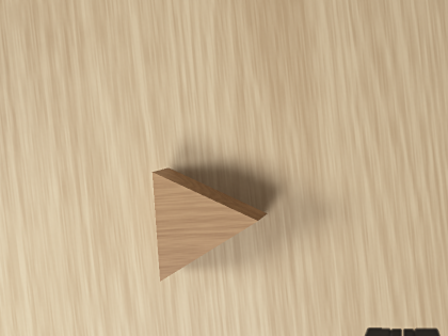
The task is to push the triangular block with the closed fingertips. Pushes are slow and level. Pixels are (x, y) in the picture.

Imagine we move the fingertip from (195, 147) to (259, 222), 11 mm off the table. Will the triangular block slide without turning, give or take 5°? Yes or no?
No
